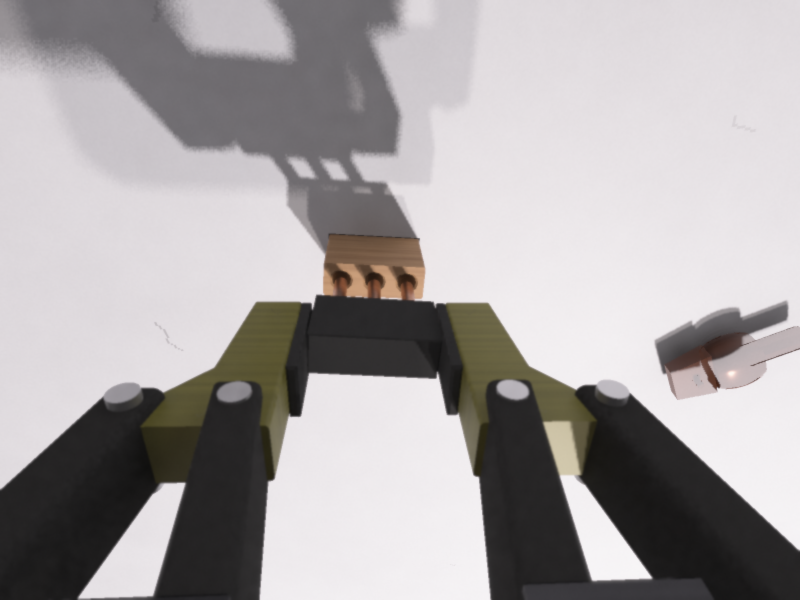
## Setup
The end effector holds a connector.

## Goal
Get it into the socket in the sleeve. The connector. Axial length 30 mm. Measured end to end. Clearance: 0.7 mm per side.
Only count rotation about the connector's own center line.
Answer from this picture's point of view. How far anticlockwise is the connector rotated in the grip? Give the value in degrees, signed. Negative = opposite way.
-3.3
